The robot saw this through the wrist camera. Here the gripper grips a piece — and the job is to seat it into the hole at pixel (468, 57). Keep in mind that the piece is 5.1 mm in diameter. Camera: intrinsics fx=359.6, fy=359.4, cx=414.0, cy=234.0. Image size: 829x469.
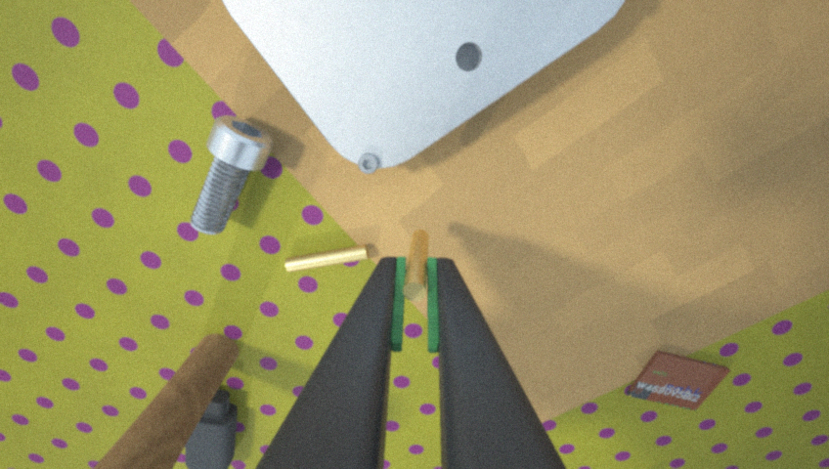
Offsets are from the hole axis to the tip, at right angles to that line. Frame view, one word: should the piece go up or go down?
up
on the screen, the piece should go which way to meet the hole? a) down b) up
b
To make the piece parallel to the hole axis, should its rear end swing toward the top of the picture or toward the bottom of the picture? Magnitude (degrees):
0 degrees
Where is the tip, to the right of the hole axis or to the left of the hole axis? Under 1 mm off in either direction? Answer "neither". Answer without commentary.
Left
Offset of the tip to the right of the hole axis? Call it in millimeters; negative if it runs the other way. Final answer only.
-11.2
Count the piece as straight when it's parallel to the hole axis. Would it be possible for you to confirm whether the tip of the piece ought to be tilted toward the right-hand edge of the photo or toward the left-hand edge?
It ought to be tilted toward the left-hand edge.
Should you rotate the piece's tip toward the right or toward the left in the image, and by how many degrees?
Toward the left, 3°
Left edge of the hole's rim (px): (455, 57)
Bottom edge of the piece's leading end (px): (420, 245)
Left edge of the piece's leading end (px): (411, 237)
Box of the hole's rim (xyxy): [455, 42, 482, 71]
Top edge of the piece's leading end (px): (420, 229)
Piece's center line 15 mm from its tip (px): (417, 263)
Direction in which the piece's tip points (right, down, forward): [0.06, -0.43, 0.90]
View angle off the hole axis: 7 degrees
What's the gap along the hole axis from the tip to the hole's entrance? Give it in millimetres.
Hard to tell when looking along the axis: about 0 to 2 mm. A side view would settle it.
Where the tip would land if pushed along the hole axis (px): (420, 236)
